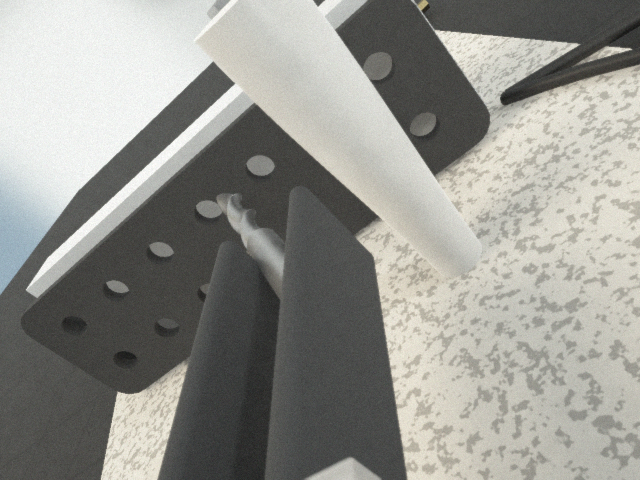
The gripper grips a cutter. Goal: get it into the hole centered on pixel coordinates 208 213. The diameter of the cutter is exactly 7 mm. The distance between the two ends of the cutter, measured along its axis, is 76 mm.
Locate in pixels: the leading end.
[228, 198]

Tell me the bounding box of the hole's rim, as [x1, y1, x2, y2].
[193, 200, 222, 225]

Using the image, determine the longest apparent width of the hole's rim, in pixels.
29

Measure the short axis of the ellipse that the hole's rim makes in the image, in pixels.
24

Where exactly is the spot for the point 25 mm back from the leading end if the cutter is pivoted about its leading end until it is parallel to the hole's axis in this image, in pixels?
[219, 246]

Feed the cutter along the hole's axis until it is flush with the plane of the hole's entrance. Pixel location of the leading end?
[230, 191]

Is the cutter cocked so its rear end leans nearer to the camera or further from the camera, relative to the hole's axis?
nearer

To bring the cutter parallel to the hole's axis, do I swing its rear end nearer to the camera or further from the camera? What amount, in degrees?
17° further

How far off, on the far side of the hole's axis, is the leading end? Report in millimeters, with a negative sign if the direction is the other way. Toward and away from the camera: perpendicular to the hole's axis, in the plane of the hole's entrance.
-8.7

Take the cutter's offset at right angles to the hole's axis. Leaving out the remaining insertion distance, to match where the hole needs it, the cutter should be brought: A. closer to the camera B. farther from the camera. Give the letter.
B

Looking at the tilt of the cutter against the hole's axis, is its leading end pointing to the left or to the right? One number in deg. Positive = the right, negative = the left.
-11

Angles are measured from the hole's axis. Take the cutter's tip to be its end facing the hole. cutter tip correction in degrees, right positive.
11

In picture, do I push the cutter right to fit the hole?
No

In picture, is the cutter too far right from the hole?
Yes
